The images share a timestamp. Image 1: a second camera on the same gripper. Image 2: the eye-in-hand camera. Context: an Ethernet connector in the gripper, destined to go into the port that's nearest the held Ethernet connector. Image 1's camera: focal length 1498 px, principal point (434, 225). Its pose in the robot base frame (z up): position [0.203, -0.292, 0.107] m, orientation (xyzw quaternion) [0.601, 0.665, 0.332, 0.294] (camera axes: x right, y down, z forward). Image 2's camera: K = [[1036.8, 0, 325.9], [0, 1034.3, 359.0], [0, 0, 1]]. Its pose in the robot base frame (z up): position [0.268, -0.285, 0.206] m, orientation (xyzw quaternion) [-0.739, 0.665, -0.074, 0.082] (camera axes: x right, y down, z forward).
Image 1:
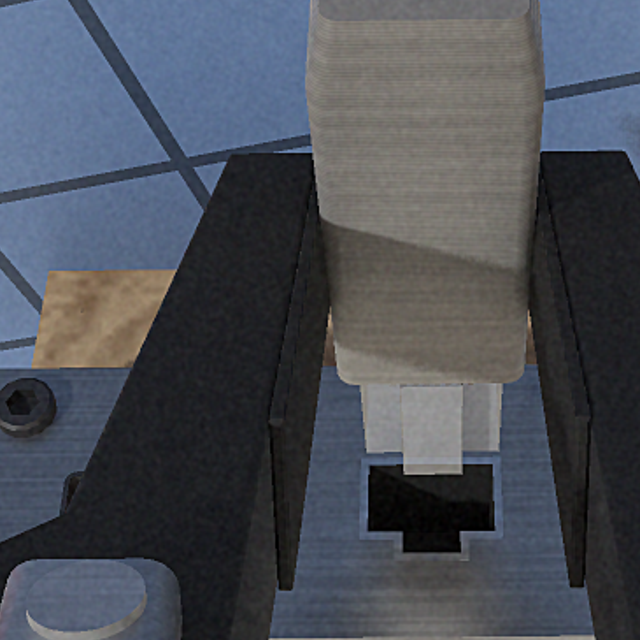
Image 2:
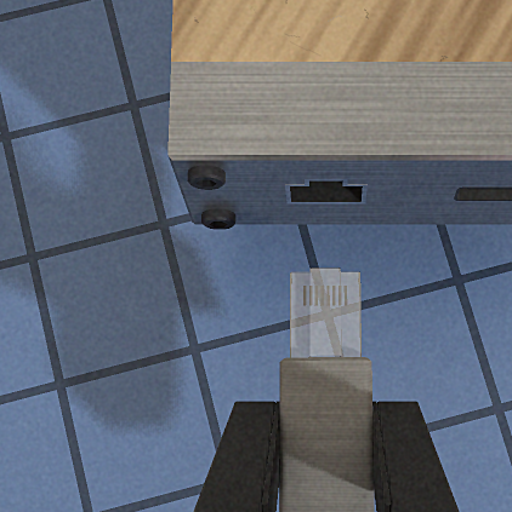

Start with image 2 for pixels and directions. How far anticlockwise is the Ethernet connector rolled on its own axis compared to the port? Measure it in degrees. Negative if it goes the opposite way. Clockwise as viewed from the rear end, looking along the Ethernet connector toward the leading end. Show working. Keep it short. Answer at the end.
Across its leading end, its midline runs from (290, 277) to (359, 277)
Matched to the port, that would run from (290, 277) to (359, 277)
So it's rolled about 0°
Answer: 0

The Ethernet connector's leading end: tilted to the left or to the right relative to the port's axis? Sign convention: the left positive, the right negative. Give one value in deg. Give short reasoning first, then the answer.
Leading end at (325, 277)
30 mm back along its center line: (326, 455)
If it were straight, that would be at (325, 455)
The difference has a component of 1.3 px to the right
At about 6.21 px/mm, that's 1.3 / 6.21 = 0.2 mm
Its rear end leans asin(0.2 / 30) = 0° that way
Answer: 0
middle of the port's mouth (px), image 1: (431, 497)
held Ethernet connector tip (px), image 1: (432, 420)
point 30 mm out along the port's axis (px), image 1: (429, 325)
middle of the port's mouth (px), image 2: (326, 194)
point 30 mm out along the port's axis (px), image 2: (326, 365)
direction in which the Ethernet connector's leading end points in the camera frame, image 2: [-0.01, -0.98, 0.22]
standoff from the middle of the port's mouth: 14.8 mm
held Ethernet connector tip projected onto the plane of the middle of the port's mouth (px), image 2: (325, 194)
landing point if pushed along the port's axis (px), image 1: (432, 497)
